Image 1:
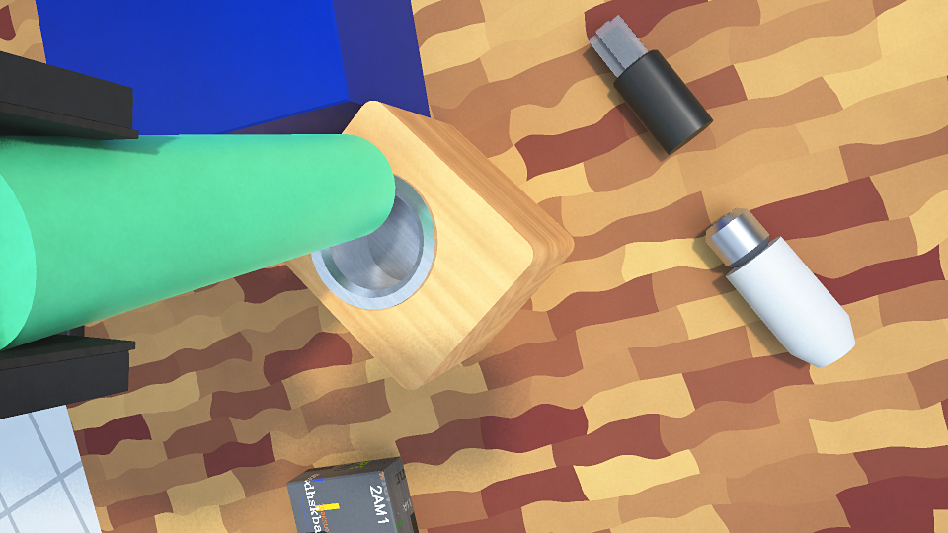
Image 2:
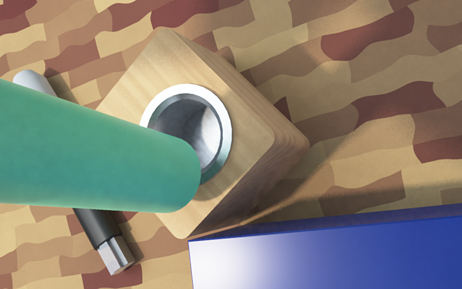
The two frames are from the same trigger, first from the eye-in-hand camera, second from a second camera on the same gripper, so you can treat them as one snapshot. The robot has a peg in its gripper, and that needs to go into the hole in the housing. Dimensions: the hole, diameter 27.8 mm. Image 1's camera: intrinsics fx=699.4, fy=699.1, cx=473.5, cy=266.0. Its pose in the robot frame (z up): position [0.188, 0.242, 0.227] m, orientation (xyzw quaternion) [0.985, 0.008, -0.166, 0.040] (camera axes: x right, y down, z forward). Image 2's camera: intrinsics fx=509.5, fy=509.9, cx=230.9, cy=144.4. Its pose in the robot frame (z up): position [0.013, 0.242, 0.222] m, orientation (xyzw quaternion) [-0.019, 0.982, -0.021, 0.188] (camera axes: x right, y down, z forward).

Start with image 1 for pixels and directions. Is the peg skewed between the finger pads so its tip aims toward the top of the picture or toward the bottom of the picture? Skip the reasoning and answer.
Up
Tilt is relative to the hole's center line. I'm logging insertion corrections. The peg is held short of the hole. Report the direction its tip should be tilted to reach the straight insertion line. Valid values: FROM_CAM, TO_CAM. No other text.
TO_CAM
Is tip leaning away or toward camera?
away
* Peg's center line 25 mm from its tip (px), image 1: x=295, y=195
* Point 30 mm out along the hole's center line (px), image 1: x=309, y=245
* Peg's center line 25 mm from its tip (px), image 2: x=123, y=166
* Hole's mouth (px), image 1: x=370, y=240
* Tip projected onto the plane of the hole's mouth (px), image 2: x=181, y=174
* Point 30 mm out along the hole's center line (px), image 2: x=139, y=129
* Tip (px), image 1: x=347, y=186
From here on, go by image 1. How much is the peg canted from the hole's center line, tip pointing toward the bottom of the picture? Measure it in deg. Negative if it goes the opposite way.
-6
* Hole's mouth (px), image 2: x=183, y=135
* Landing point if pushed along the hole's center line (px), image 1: x=368, y=188
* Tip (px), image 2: x=166, y=174
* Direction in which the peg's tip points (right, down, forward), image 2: [0.40, 0.15, 0.90]
